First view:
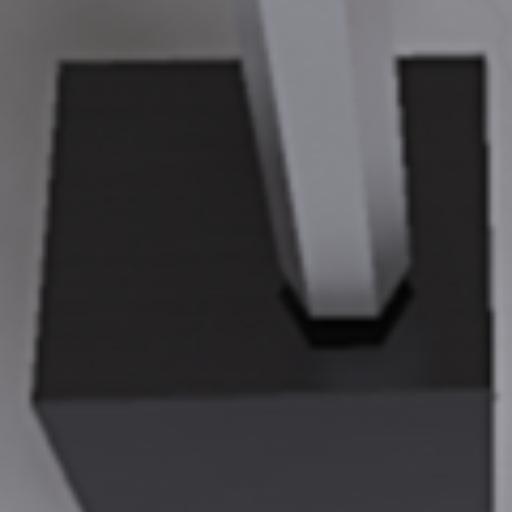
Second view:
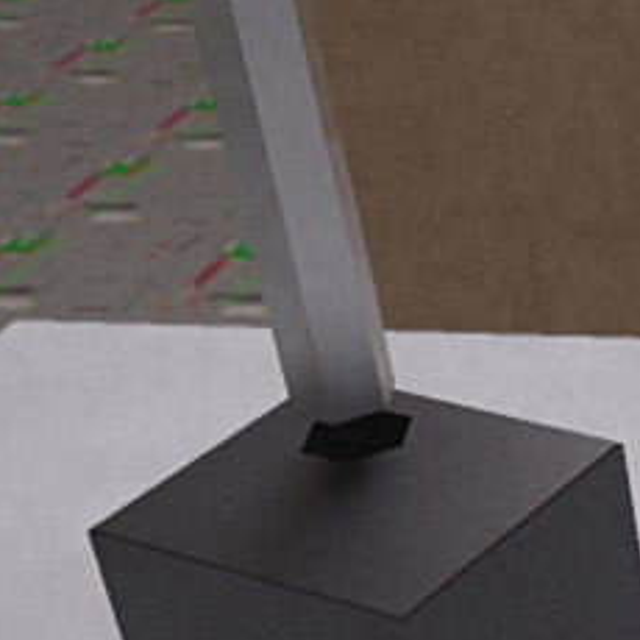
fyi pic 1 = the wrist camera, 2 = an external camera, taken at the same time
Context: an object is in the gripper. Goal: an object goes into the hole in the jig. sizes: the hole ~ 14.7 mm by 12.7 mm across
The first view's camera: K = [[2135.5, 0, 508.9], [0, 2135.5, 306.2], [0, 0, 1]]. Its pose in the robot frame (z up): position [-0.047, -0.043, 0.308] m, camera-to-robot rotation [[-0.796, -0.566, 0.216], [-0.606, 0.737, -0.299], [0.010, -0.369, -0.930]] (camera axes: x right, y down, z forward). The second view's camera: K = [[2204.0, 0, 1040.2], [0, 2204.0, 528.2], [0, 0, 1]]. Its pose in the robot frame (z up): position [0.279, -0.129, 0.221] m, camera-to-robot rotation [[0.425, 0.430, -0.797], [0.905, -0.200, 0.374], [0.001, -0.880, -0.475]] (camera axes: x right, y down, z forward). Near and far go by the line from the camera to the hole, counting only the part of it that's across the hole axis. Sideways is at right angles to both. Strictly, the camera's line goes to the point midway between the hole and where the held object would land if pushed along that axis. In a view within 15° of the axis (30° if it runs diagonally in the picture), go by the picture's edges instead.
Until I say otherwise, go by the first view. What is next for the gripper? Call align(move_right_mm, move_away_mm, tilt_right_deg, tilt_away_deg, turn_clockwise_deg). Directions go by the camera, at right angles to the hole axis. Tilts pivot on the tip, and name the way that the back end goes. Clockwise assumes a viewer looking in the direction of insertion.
align(-0.2, -0.5, 0, 0, 0)

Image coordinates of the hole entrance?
(346, 294)

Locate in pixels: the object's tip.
(345, 268)

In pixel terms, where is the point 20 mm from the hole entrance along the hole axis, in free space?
(334, 200)

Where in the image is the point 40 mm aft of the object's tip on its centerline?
(317, 54)

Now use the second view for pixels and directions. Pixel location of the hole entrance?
(357, 434)

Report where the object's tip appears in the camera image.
(345, 402)

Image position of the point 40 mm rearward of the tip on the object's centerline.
(273, 99)

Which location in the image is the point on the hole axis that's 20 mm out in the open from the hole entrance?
(323, 292)

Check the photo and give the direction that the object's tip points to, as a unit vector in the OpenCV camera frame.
[0.04, 0.84, 0.54]

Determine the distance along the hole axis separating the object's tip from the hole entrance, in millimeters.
4.8 mm

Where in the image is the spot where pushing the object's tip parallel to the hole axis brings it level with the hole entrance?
(353, 436)

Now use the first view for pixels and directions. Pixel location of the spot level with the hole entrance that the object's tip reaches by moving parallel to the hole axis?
(348, 290)
